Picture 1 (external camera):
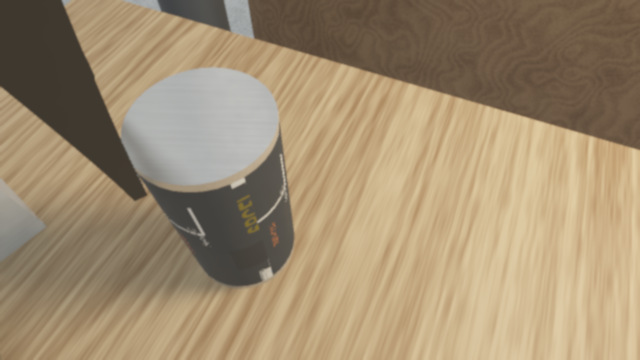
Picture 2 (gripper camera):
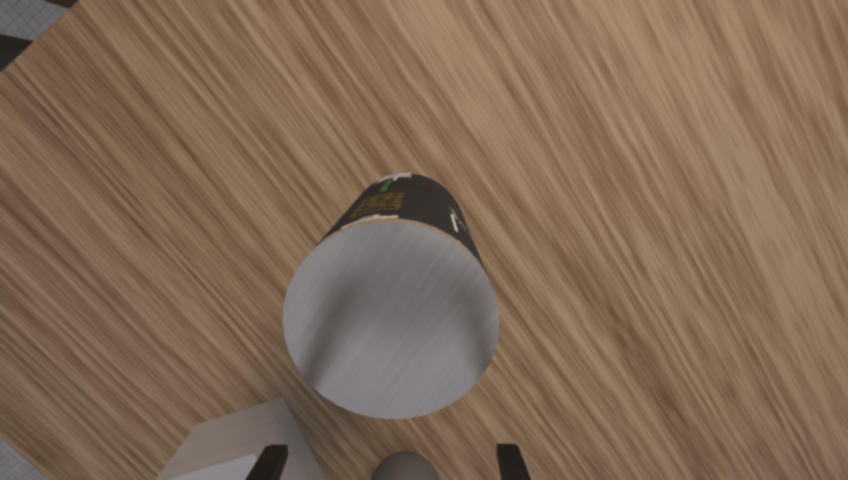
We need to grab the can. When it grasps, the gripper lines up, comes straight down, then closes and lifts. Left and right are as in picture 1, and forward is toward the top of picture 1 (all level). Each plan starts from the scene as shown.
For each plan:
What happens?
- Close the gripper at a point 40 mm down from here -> It slips out as the fingers close.
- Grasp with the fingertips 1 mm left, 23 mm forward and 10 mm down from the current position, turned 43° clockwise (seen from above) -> The fingers miss it, and close on air.
